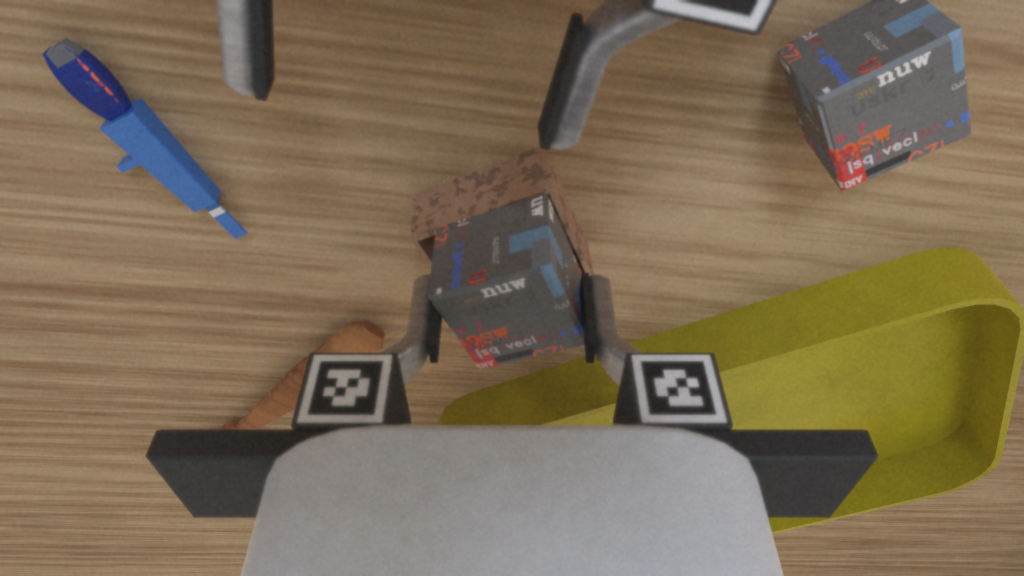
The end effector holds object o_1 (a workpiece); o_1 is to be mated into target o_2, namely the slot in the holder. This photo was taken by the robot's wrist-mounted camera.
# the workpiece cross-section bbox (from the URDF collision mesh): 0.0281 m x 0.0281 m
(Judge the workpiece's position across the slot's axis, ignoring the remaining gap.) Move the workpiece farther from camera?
Yes
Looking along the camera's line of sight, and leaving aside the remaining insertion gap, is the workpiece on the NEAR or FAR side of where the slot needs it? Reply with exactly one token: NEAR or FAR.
NEAR
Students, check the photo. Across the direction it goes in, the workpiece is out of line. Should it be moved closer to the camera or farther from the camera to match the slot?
Farther
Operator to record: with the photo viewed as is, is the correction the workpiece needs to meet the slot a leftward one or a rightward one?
Leftward
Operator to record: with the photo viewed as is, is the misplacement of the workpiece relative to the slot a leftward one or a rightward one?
Rightward
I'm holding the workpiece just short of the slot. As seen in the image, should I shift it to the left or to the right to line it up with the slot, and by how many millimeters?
To the left, 1.2 mm
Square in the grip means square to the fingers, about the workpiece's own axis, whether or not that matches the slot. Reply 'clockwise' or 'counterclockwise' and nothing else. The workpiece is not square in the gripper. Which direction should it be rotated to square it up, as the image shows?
clockwise
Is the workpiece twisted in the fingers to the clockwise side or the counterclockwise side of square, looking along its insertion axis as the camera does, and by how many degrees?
the counterclockwise side, 21 degrees
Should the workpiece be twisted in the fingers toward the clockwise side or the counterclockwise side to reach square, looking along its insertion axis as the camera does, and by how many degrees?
the clockwise side, 21 degrees
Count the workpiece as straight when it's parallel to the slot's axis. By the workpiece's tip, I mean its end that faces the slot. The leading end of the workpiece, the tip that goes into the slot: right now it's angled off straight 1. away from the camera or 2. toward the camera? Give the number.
2
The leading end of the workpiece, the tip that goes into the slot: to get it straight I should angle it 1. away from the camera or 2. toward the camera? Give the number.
1
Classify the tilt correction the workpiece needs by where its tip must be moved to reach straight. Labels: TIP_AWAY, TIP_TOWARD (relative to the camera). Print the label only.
TIP_AWAY
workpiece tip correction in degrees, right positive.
-4
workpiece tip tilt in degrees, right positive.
4
